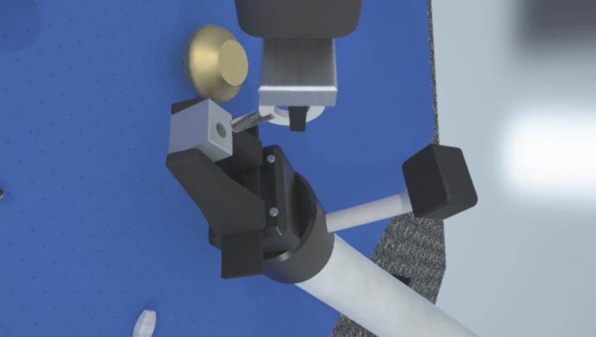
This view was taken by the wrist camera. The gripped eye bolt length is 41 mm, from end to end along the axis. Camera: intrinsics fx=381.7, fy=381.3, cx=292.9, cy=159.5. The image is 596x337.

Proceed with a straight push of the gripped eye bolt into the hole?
Yes. It's lined up and straight, so slide it straight in.
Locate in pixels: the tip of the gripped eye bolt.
[233, 126]
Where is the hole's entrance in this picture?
[221, 130]
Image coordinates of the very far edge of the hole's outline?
[225, 128]
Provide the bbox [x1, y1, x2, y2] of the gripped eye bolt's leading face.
[229, 119, 237, 132]
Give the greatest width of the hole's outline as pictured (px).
16 px
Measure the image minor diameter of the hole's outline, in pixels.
8 px
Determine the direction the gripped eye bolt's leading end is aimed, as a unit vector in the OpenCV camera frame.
[-0.88, 0.27, 0.39]
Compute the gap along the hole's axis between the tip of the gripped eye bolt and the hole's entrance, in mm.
6.2 mm
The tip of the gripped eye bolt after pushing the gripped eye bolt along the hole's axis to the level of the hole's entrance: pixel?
[222, 130]
